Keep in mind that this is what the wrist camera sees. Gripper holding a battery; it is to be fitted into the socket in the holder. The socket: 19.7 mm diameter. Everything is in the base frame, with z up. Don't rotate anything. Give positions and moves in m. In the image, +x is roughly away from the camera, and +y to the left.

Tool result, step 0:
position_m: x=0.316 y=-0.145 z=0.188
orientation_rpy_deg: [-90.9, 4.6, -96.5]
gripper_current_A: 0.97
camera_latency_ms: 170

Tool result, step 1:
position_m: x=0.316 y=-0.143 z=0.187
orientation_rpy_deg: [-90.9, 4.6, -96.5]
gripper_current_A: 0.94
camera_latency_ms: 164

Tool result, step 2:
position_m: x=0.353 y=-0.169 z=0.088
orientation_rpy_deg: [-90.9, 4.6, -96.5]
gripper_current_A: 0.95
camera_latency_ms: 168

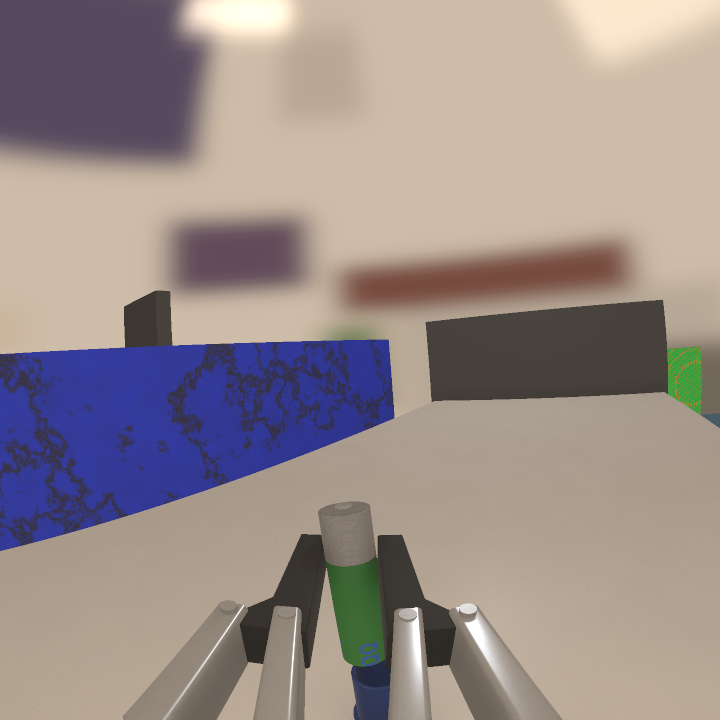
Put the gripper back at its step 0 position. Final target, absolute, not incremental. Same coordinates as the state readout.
x=0.316 y=-0.145 z=0.188
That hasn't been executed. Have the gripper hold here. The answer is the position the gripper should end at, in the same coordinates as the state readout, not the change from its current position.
x=0.353 y=-0.169 z=0.088
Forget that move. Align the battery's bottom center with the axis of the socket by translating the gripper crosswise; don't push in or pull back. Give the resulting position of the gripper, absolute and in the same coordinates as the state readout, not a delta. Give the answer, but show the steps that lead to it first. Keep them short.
Now at x=0.353 y=-0.169 z=0.088
Move by x=-0.003 y=-0.004 z=0.000
x: 0.353 - 0.003 = 0.350
y: -0.169 - 0.004 = -0.173
z: 0.088 + 0.000 = 0.088
Answer: x=0.350 y=-0.173 z=0.088
